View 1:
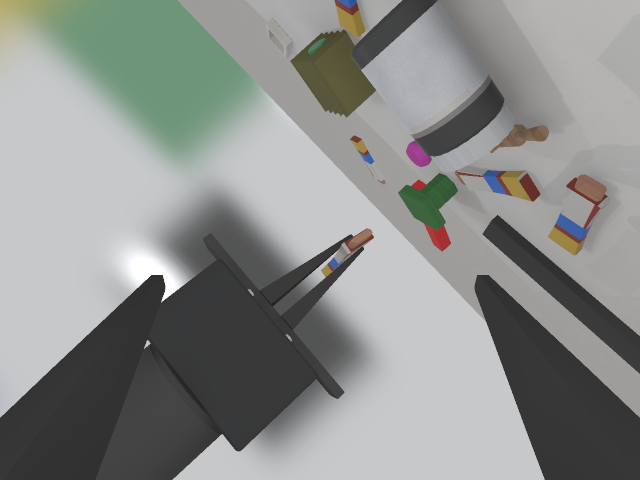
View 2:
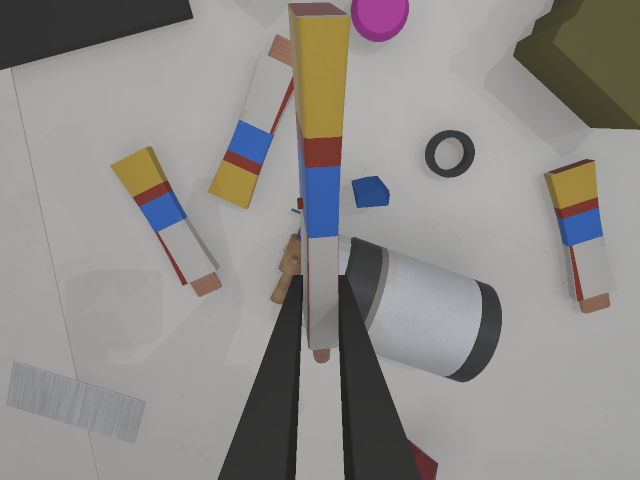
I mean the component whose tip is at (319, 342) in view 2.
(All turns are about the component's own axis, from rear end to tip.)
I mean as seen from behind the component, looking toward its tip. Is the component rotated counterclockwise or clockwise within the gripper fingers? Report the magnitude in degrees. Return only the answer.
Counterclockwise, 8°
